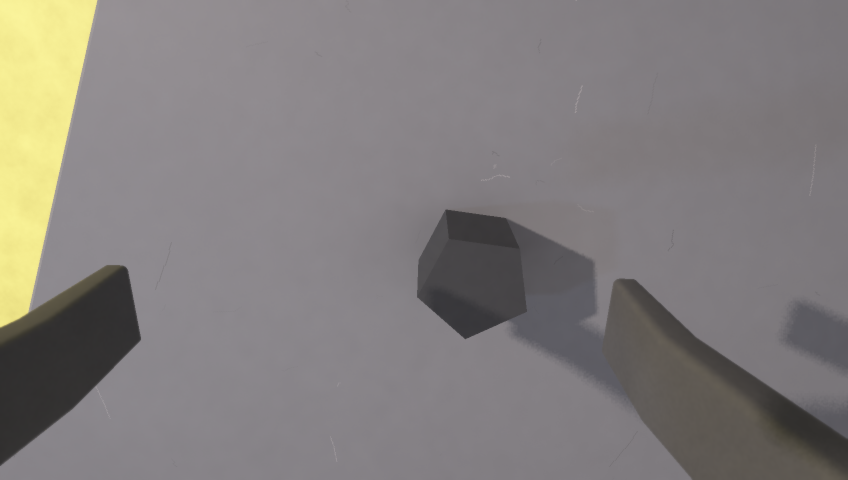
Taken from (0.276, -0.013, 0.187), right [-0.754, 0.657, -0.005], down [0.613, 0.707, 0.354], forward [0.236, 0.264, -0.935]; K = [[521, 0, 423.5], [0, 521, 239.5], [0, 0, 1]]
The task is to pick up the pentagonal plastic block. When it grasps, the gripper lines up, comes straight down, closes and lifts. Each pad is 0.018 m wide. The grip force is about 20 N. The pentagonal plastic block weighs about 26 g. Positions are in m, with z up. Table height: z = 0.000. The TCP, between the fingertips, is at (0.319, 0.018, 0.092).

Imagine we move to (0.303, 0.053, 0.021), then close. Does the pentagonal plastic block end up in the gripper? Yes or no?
Yes
